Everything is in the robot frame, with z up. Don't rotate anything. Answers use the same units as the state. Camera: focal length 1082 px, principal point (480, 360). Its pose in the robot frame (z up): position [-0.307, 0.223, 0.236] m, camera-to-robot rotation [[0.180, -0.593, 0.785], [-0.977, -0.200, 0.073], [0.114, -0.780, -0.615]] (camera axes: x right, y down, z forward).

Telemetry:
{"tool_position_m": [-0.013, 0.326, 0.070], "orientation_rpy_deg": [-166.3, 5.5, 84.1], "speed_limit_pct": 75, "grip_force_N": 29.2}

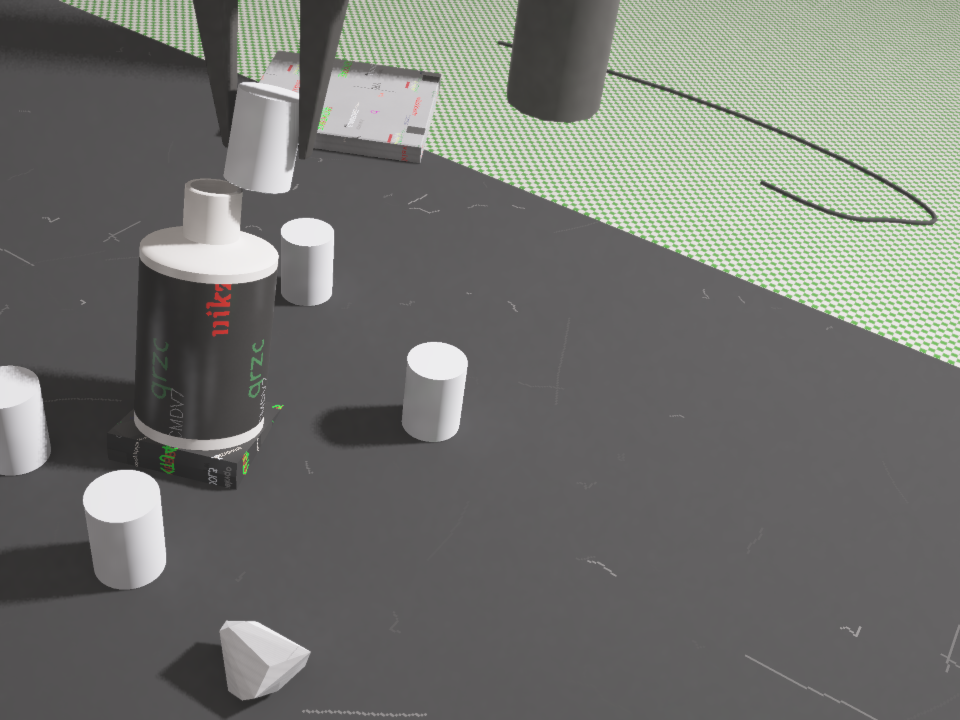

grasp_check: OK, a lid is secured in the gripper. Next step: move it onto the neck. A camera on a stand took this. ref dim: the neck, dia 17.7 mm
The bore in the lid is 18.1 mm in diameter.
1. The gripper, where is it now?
[-0.013, 0.326, 0.070]
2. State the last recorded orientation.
[-166.3, 5.5, 84.1]
